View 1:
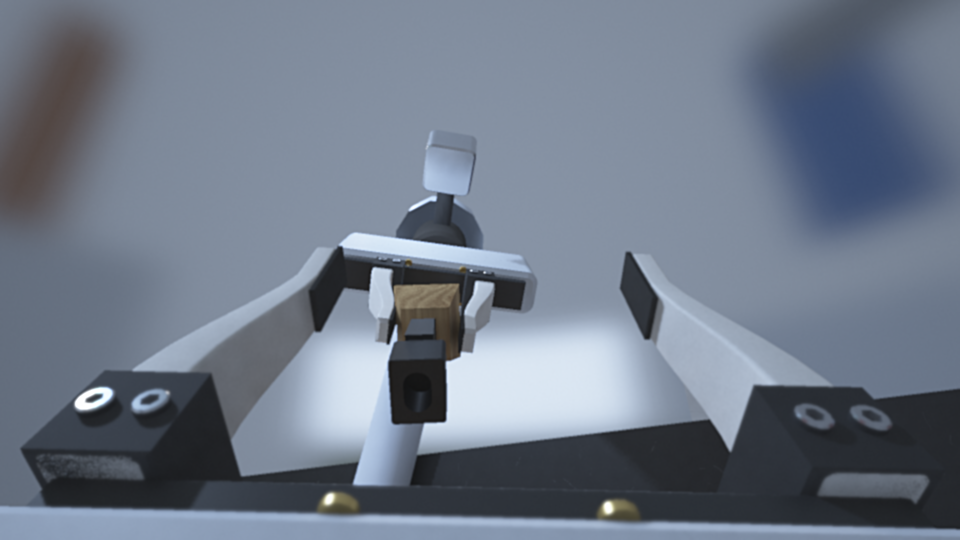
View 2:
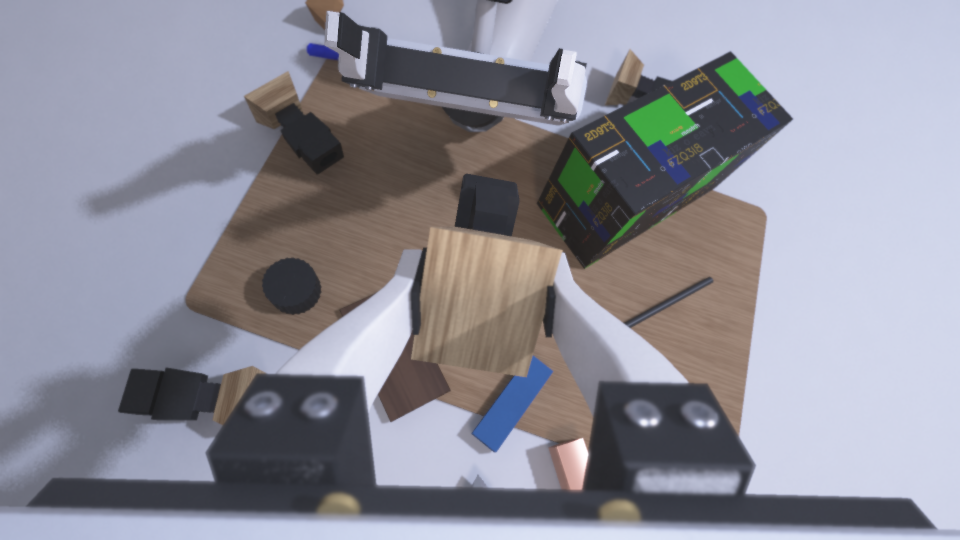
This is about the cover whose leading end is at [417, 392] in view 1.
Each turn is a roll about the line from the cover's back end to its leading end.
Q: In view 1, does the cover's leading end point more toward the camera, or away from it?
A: toward
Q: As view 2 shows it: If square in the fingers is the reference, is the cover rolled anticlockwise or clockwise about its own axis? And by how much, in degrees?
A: clockwise, 9°
